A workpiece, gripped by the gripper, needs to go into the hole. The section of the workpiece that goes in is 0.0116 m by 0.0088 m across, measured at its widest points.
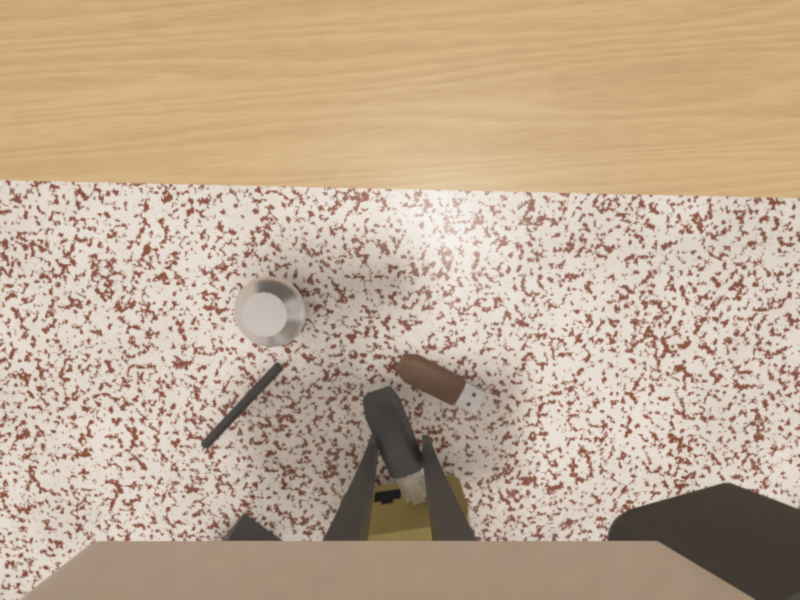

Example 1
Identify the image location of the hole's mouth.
[387, 495]

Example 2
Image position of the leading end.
[418, 493]

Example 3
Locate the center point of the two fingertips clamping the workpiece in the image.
[399, 443]

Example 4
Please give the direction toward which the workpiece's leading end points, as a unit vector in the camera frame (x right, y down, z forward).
[0.33, 0.91, 0.26]

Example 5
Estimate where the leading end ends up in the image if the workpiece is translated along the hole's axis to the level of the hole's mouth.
[418, 499]

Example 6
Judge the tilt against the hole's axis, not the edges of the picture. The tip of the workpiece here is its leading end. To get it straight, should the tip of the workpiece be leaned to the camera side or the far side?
Lean it 8° to the camera side.

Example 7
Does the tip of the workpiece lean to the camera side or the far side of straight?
It leans to the far side, by 8°.

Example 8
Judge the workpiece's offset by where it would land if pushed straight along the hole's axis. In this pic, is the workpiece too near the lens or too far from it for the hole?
Too near

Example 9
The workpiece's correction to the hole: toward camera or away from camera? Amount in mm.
Away from camera, 7.0 mm.

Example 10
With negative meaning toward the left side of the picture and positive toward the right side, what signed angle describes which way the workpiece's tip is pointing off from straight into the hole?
+11°

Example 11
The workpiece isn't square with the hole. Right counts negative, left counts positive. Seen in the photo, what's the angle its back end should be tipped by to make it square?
-11°

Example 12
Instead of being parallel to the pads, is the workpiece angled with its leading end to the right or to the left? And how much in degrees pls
19° right
